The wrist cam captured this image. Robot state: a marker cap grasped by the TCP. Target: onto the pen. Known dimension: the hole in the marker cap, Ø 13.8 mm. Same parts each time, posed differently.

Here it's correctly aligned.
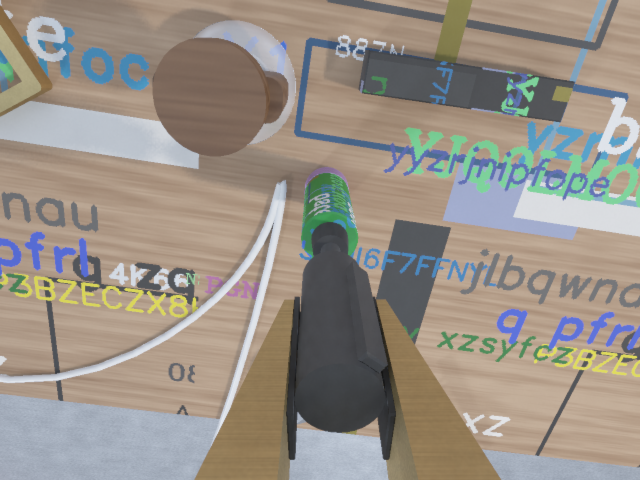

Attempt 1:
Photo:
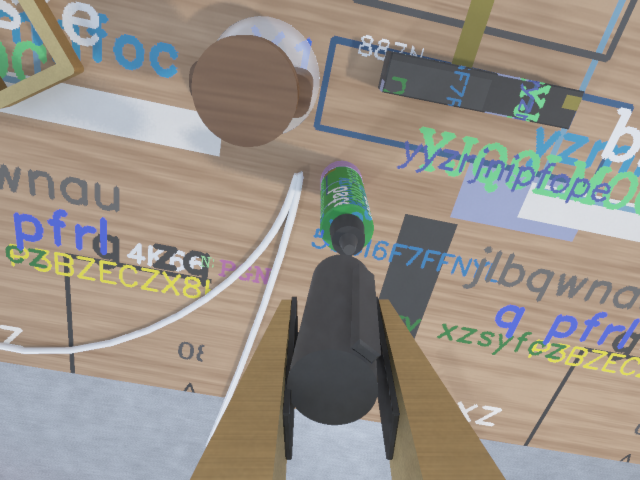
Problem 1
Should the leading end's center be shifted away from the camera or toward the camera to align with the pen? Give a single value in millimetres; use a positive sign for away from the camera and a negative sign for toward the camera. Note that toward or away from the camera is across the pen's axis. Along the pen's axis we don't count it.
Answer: 0.4
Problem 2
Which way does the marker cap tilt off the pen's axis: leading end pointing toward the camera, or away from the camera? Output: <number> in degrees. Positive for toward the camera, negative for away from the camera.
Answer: -6
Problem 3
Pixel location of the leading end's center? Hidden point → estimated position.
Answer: [341, 281]
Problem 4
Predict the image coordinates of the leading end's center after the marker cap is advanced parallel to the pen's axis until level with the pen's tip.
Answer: [339, 249]
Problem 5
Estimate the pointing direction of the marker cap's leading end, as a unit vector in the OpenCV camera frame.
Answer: [0.09, -0.36, 0.93]

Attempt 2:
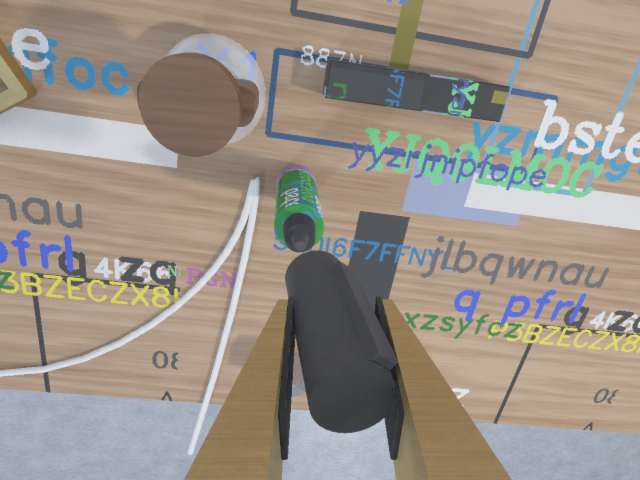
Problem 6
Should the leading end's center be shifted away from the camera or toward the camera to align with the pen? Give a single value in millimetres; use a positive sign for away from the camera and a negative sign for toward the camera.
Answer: 4.4
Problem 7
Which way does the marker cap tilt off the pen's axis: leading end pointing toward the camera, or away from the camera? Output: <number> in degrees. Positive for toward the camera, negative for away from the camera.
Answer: 1
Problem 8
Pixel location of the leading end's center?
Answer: [314, 276]
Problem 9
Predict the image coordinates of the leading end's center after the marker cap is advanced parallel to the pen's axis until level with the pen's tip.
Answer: [309, 233]
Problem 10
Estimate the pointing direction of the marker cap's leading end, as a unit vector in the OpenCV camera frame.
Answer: [-0.16, -0.44, 0.88]
